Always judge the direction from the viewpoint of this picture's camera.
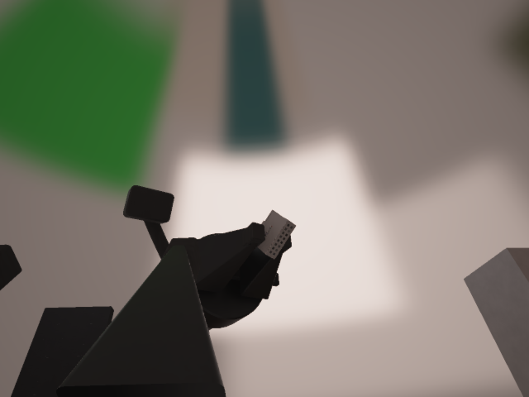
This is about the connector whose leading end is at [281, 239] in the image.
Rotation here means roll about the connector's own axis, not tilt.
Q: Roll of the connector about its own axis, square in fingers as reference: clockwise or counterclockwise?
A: Clockwise
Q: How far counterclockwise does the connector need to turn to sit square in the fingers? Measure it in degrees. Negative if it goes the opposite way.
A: 16
